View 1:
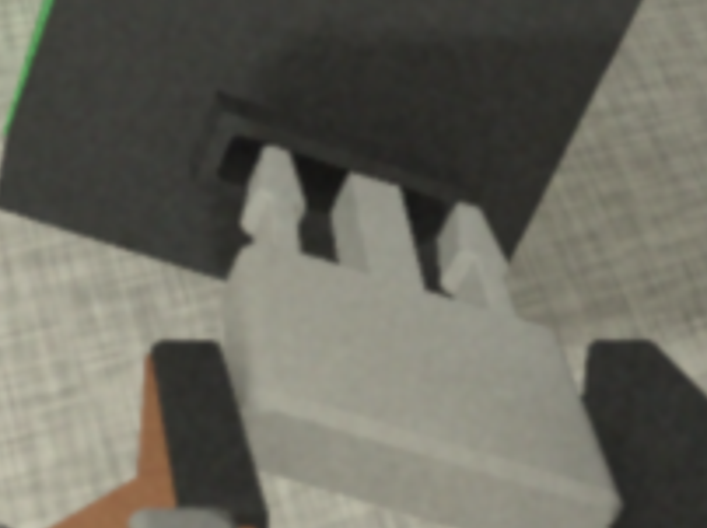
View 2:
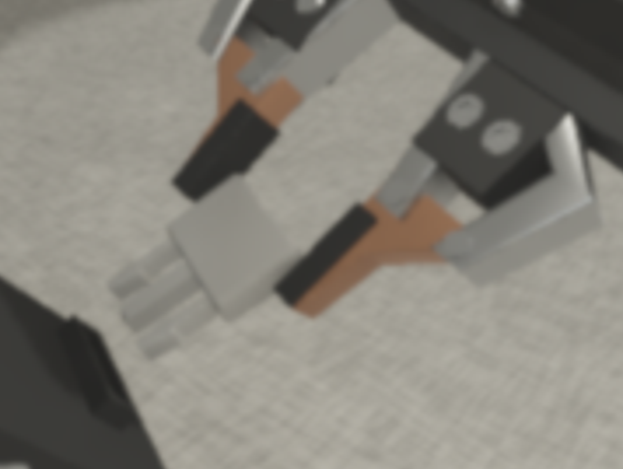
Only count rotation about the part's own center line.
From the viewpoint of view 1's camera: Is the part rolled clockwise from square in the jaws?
yes
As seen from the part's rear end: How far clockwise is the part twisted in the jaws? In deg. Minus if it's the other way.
+15
